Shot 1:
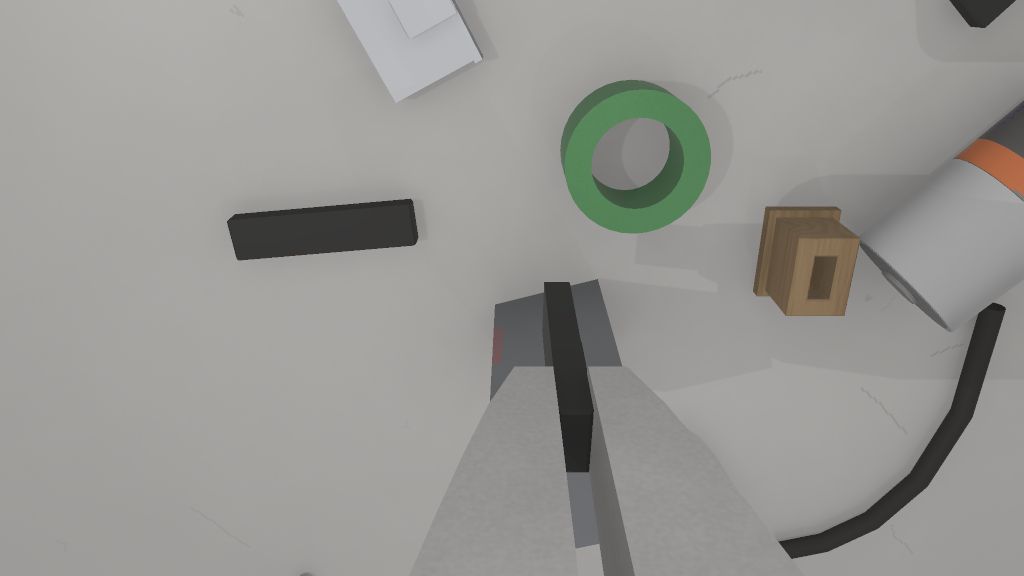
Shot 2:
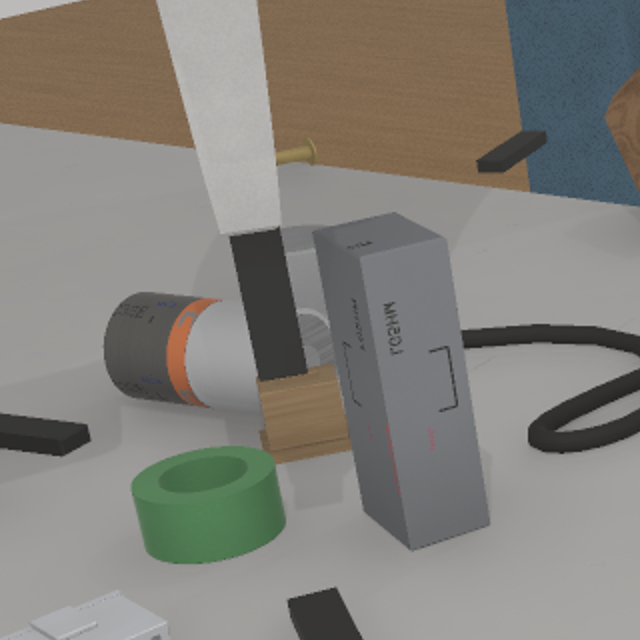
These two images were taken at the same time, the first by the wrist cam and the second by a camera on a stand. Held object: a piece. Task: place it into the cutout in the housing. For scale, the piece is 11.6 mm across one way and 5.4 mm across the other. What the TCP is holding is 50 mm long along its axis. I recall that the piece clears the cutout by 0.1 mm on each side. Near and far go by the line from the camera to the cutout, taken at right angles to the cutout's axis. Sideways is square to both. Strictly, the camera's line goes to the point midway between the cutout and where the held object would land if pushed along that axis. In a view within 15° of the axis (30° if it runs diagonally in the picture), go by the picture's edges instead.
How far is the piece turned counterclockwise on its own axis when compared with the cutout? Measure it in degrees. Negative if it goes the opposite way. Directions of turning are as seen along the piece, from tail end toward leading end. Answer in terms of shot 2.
-1
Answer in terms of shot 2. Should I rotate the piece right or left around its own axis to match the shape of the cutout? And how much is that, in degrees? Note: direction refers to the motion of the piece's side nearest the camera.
1° right
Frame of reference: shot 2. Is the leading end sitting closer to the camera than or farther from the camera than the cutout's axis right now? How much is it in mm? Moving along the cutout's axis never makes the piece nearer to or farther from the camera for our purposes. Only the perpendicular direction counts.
69.7 mm closer
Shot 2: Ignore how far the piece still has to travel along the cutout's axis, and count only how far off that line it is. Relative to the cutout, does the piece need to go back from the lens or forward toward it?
Back from the lens, 69.7 mm.
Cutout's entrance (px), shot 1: x=823, y=278
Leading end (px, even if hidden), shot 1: x=555, y=305
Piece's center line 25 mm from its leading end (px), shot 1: x=563, y=362
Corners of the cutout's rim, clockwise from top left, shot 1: x=815, y=256, x=838, y=256, x=829, y=299, x=807, y=299
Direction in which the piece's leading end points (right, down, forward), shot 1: [0.00, -0.40, 0.92]
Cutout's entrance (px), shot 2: x=296, y=378
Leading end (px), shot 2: x=283, y=375
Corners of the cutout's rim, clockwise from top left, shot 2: x=274, y=378, x=316, y=371, x=319, y=377, x=275, y=385
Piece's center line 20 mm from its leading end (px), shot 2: x=267, y=298
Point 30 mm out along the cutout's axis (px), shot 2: x=276, y=277
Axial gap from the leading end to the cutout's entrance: 26.6 mm
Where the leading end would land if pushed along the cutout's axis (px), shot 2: x=302, y=473
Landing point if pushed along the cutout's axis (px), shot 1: x=549, y=260
